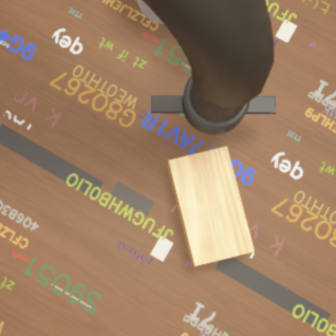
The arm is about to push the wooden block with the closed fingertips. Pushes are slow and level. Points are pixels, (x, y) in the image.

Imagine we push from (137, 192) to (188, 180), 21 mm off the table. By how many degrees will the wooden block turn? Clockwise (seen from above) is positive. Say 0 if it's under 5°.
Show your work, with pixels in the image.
In the image, it goes mostly right.
The center of mass is at (208, 206).
The push's line passes above the center of mass.
Pushing right, above the center of mass, turns it clockwise.
Answer: 23
